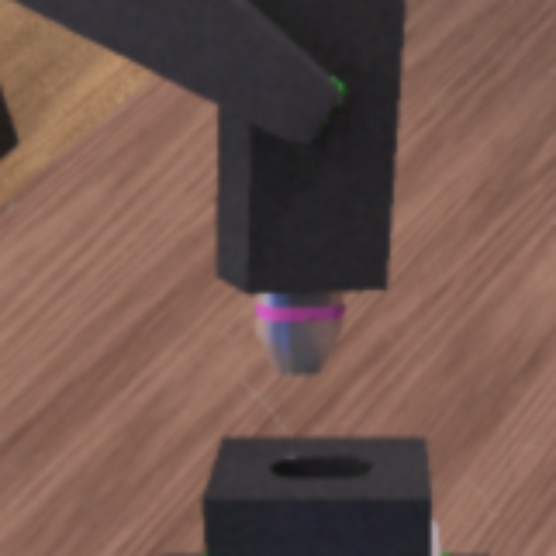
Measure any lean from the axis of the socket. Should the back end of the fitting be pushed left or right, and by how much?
Left, 3.7°
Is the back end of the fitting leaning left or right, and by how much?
Right, 3.7°
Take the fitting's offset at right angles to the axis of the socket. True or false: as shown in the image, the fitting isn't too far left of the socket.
False
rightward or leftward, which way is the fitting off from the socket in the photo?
leftward
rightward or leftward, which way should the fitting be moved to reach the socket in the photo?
rightward
